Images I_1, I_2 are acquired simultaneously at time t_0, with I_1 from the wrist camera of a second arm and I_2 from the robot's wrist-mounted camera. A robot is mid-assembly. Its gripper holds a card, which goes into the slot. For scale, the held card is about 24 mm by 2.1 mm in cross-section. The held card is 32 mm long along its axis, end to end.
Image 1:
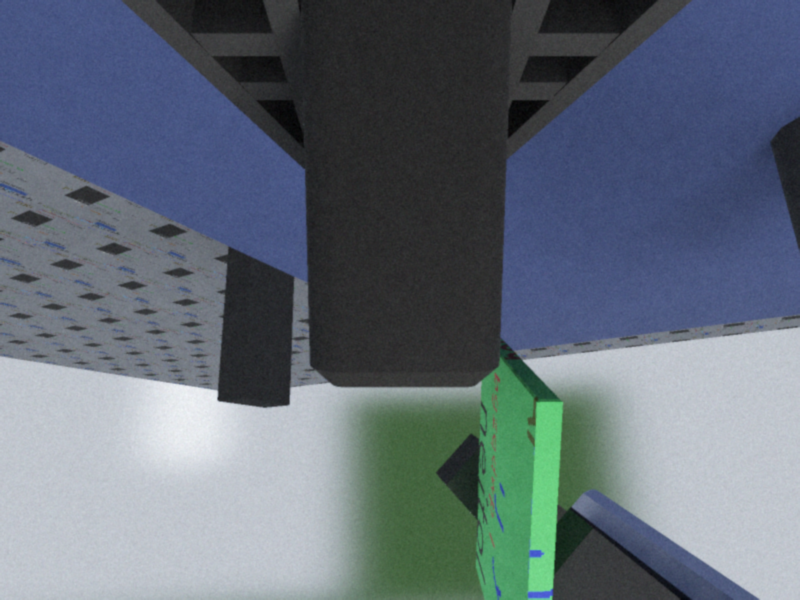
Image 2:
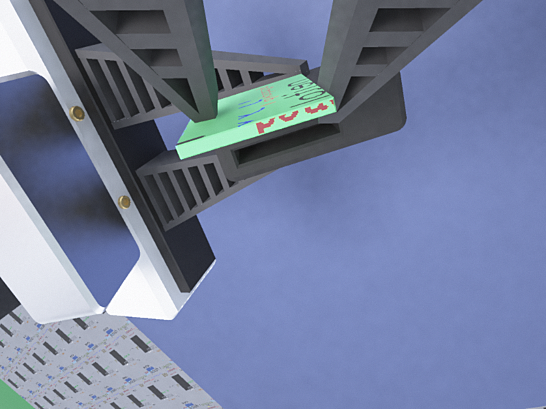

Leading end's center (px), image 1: [514, 360]
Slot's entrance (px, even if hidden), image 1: [385, 343]
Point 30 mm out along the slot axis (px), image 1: [386, 586]
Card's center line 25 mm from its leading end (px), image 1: [505, 580]
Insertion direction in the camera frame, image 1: [0.00, -0.99, -0.17]
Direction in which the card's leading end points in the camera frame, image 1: [0.00, -0.99, -0.16]
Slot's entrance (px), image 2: [287, 142]
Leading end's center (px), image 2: [250, 95]
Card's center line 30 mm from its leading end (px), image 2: [255, 126]
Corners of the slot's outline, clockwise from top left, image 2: [233, 151], [337, 118], [341, 133], [238, 165]
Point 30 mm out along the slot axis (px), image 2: [307, 191]
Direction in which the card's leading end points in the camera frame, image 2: [-0.06, -0.43, 0.90]
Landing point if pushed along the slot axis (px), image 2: [250, 94]
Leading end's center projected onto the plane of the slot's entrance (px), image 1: [514, 354]

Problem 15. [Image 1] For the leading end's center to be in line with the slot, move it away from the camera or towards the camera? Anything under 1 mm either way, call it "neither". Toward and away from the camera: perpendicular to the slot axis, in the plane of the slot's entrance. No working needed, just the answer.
Away

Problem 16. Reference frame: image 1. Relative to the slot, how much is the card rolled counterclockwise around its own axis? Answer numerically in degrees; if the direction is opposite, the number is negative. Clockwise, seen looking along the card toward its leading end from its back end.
-1

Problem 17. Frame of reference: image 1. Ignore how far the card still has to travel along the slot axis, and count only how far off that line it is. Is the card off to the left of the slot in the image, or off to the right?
It's off to the right.

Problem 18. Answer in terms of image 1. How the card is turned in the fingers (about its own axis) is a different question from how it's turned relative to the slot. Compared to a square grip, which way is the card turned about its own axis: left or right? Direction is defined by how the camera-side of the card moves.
Left
